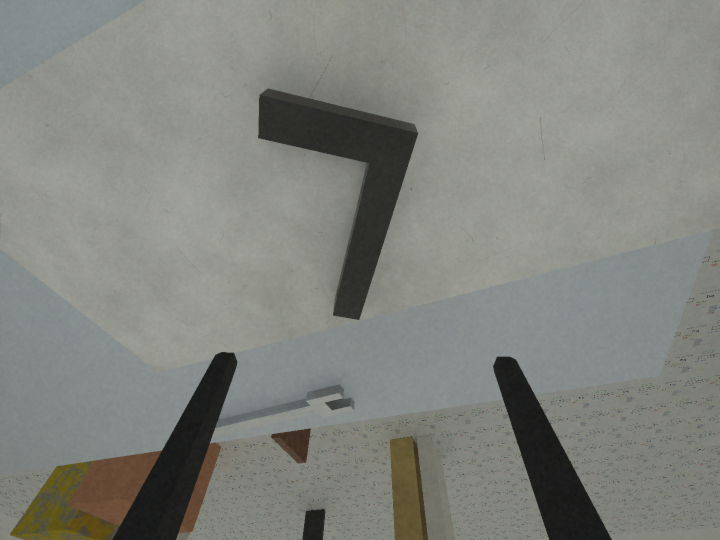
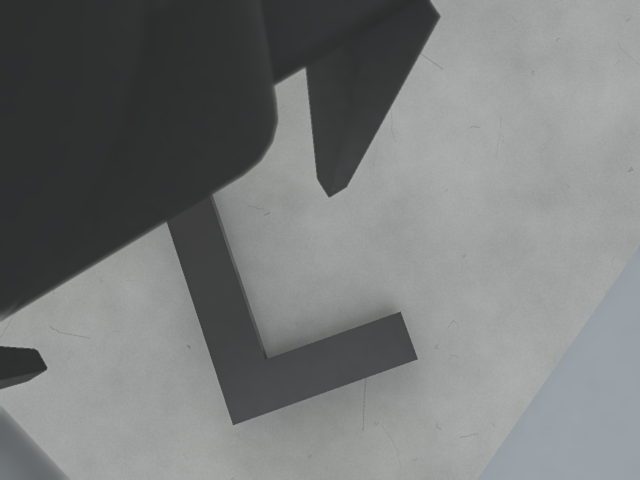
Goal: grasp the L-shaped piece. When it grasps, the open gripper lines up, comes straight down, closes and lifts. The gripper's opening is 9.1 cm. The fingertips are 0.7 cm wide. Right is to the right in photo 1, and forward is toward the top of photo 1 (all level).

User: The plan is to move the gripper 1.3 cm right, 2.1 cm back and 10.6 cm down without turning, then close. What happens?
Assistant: The fingers miss it, and close on air.

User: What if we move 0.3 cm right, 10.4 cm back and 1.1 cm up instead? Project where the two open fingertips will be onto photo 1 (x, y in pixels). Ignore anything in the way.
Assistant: [281, 499] and [456, 503]

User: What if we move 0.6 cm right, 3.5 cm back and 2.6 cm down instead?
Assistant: [281, 357] and [471, 360]

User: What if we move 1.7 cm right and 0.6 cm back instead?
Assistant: [286, 368] and [539, 372]

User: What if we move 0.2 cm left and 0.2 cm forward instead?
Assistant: [227, 353] and [489, 357]

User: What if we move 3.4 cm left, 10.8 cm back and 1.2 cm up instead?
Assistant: [213, 502] and [385, 506]

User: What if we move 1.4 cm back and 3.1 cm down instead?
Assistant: [264, 320] and [466, 323]

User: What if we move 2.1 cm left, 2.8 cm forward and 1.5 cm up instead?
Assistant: [113, 338] and [456, 343]

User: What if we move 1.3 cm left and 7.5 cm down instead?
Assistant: [255, 241] and [427, 243]
